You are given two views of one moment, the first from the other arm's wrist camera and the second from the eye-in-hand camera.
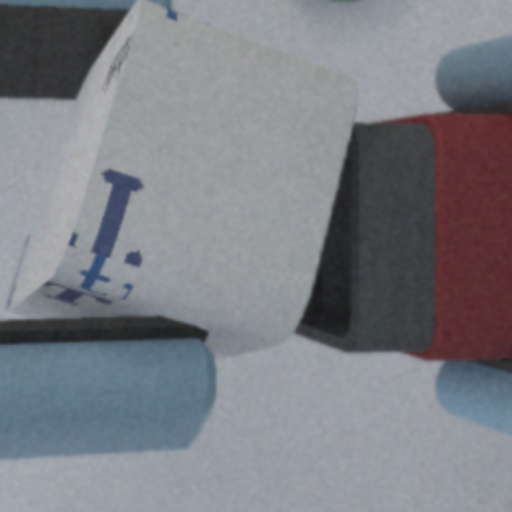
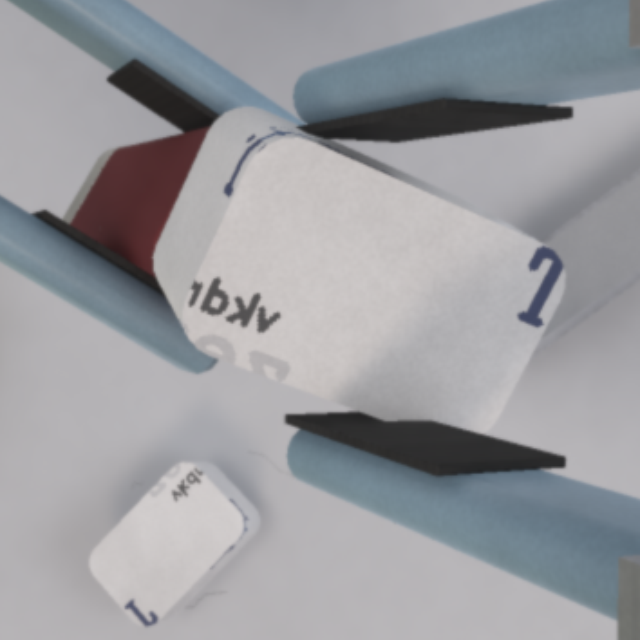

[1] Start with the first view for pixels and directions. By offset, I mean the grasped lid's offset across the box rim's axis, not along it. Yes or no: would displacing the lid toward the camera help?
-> No
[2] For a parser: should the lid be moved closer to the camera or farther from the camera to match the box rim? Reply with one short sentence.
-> It should be moved farther from the camera.
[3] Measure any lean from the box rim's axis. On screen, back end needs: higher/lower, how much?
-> Lower, 18.1°
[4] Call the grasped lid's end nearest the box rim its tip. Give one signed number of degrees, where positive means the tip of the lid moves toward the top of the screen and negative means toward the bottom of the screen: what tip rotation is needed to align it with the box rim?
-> 18.1
